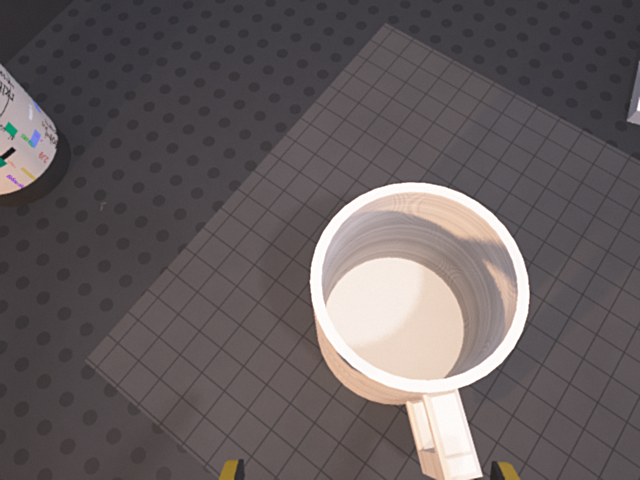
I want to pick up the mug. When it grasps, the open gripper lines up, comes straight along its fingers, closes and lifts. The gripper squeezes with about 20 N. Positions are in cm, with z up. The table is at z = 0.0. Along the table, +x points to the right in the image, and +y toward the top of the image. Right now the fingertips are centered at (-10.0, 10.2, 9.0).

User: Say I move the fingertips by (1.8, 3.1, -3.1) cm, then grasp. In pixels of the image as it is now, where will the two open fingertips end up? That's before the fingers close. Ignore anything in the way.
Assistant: (313, 367) and (505, 368)

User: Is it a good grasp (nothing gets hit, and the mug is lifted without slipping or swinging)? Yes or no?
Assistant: Yes
